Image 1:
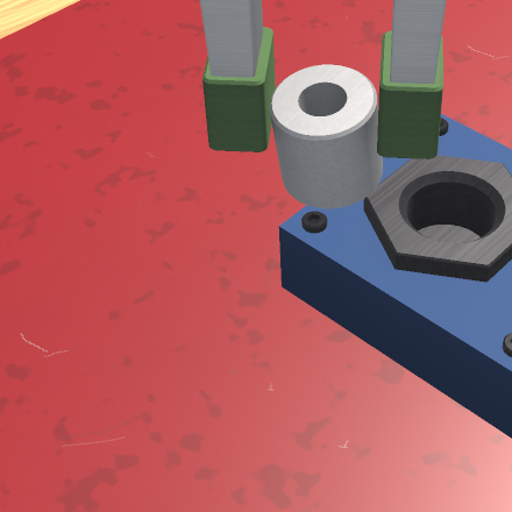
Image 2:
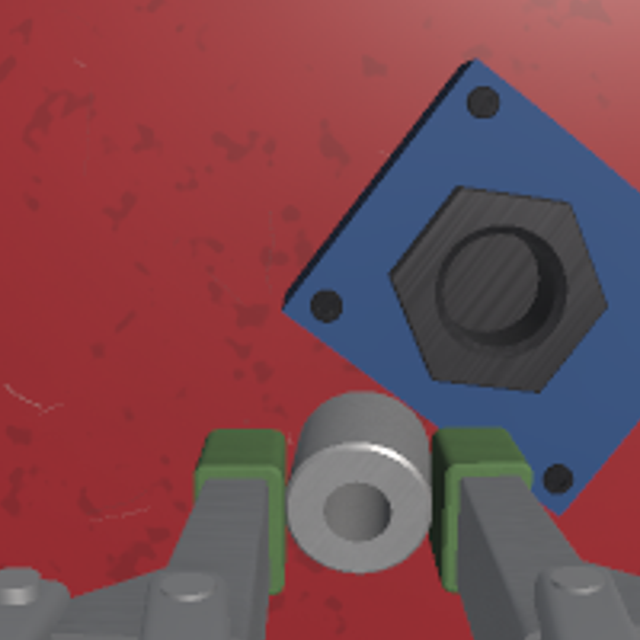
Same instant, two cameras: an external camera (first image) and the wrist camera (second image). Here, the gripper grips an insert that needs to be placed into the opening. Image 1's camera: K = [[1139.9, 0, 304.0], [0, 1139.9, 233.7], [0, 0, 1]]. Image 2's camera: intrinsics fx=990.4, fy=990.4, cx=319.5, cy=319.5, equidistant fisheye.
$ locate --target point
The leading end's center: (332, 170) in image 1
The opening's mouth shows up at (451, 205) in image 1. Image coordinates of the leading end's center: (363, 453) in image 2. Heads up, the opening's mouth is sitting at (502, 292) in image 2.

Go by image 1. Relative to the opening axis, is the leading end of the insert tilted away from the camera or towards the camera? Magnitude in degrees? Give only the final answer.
away, 6 degrees

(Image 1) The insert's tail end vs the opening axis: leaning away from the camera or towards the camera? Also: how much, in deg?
towards, 6 degrees

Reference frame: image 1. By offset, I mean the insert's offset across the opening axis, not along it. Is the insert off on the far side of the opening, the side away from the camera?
No

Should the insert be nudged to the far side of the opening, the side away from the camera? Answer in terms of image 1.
Yes

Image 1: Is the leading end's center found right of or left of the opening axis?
left

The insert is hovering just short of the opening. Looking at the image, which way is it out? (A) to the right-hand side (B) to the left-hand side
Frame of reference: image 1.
B

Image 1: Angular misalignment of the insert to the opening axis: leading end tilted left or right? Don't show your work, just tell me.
right

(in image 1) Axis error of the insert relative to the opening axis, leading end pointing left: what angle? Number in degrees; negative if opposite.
-5
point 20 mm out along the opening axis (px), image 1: (459, 133)
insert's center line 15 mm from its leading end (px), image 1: (324, 113)
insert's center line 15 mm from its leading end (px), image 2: (358, 500)
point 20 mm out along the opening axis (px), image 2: (526, 314)
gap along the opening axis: 25.6 mm
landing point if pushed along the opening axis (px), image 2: (355, 405)
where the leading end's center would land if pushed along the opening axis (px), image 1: (332, 264)

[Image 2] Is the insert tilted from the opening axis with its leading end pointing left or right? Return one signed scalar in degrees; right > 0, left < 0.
5

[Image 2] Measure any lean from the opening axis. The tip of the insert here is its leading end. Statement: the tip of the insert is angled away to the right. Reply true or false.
true
